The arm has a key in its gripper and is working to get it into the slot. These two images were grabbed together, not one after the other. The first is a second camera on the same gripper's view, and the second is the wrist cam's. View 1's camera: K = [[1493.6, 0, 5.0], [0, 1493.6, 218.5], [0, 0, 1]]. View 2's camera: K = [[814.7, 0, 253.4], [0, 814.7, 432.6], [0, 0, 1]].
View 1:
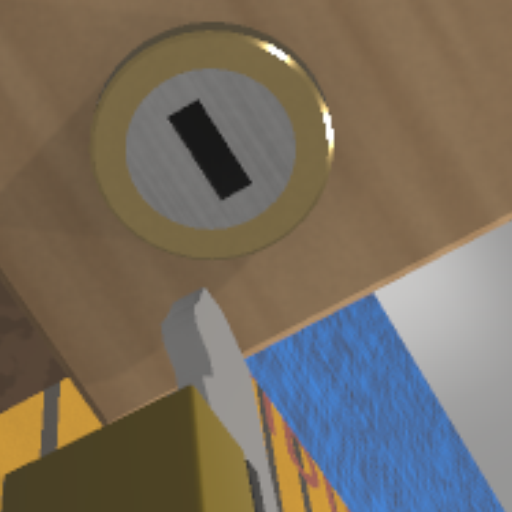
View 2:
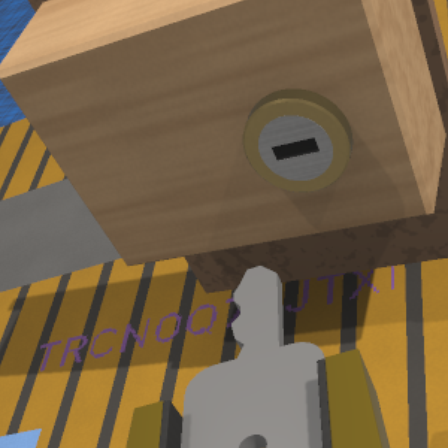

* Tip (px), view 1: (197, 307)
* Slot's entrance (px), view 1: (209, 150)
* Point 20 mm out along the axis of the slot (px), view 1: (205, 242)
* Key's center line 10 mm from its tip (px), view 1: (215, 413)
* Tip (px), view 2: (256, 272)
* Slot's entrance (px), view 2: (295, 149)
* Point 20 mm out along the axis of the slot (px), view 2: (271, 224)
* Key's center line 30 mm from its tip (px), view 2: (256, 418)
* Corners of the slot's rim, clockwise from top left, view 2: (271, 147), (314, 137), (320, 151), (277, 160)
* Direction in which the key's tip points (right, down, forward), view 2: [0.00, -0.78, 0.63]
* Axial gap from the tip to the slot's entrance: 31.0 mm
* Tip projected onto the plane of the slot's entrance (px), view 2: (294, 150)
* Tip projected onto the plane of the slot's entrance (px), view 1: (206, 149)

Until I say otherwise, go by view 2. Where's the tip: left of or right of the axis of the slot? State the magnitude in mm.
Left, 0.1 mm

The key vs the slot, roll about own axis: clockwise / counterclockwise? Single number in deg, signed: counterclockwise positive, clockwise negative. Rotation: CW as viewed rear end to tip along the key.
-1.4

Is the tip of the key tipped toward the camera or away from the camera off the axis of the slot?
Away

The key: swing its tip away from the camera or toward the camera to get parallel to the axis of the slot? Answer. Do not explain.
Toward

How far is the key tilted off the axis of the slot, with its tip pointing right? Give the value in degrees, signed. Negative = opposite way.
-11.4
